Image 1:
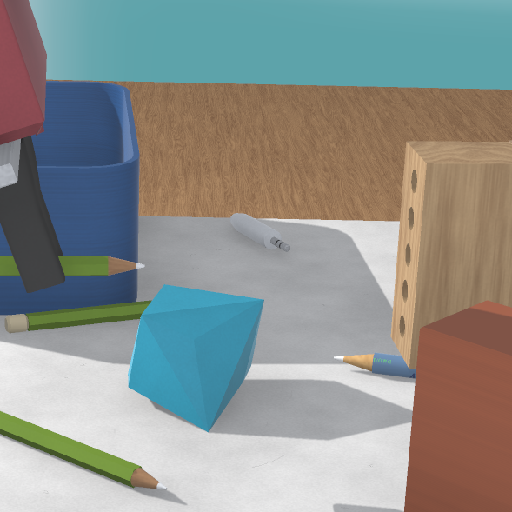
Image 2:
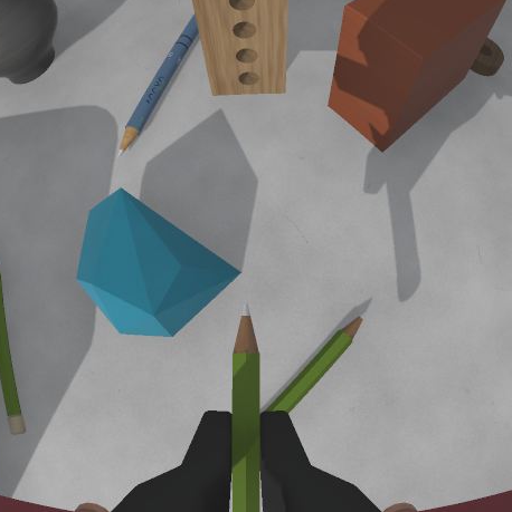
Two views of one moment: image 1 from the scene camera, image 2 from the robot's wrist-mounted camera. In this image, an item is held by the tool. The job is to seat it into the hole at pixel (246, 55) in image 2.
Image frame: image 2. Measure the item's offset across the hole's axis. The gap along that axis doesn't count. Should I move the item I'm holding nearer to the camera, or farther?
I should move it farther.

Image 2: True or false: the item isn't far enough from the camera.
True

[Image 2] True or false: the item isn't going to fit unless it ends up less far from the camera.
False
